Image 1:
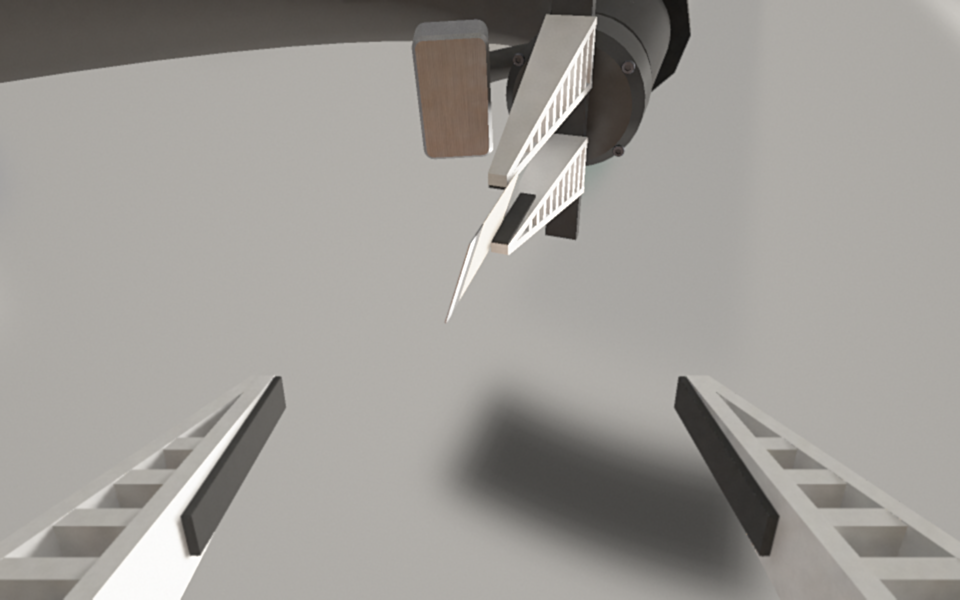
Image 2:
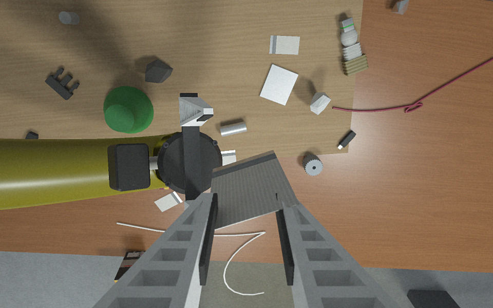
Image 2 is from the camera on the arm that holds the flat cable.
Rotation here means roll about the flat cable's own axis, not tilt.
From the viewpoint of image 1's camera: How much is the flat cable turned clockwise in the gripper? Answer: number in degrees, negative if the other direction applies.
17.4
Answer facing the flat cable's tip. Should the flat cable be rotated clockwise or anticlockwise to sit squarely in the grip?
anticlockwise
